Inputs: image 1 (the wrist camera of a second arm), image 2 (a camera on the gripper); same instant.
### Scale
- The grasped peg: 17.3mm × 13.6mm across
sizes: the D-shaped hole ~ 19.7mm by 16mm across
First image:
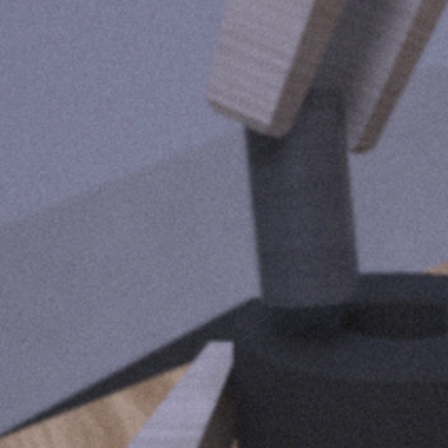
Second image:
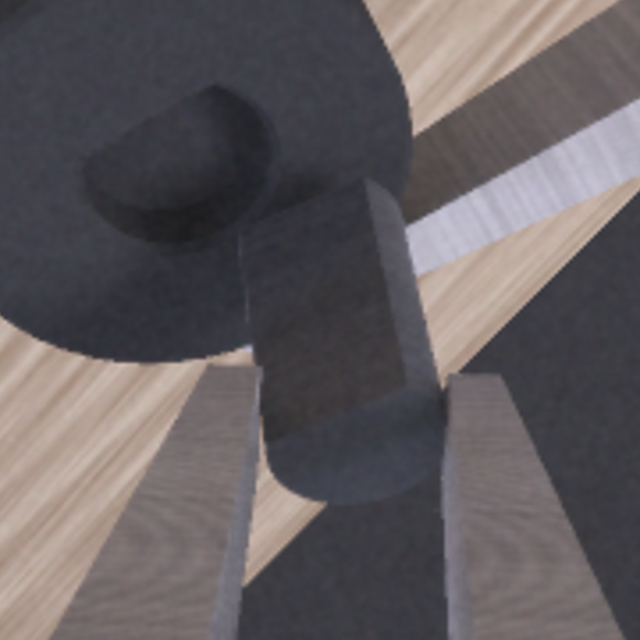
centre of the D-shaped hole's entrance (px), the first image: (404, 315)
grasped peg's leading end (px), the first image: (322, 296)
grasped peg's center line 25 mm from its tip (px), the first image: (305, 119)
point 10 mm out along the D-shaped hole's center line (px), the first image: (404, 251)
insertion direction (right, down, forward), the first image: [0.00, 0.97, 0.25]
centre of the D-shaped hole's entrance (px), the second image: (179, 169)
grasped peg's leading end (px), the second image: (320, 234)
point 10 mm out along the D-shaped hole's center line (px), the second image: (195, 223)
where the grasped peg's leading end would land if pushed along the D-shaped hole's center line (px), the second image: (308, 202)
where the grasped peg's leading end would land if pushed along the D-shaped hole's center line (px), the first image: (323, 335)

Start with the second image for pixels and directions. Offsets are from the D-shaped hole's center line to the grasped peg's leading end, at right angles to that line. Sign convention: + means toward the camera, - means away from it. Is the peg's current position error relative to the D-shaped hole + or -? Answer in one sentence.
The error is -.

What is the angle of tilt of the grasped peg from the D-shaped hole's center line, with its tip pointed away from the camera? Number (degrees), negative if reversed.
-7

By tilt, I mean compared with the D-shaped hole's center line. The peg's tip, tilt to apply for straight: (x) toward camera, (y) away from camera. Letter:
y

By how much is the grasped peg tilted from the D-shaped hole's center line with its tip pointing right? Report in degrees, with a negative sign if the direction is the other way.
7

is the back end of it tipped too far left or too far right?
left

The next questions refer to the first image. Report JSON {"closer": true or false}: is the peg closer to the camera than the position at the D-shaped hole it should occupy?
{"closer": true}

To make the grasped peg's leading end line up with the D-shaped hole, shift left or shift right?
right

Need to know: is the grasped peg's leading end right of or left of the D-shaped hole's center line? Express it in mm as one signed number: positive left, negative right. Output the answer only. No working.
12

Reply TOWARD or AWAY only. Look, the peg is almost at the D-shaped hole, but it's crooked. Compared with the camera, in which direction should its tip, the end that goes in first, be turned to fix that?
AWAY

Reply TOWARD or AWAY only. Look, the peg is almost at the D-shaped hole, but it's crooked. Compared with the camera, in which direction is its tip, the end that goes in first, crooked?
TOWARD
